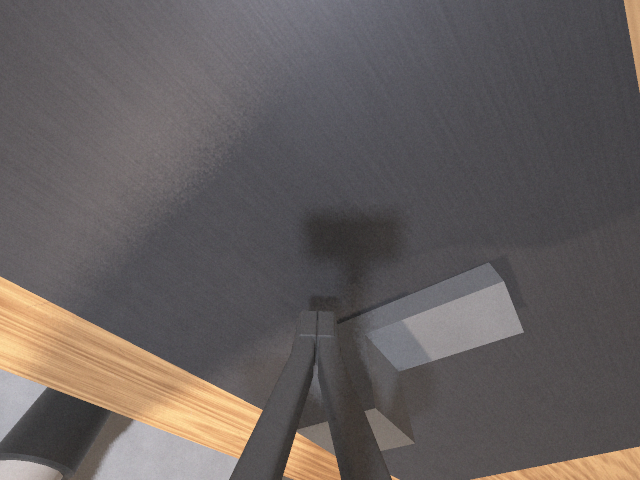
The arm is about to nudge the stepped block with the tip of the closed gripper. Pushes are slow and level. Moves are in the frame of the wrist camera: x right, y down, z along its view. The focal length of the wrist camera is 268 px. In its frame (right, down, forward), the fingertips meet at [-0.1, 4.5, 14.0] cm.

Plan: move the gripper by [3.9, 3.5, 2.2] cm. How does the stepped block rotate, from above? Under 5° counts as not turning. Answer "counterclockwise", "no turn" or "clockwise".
clockwise
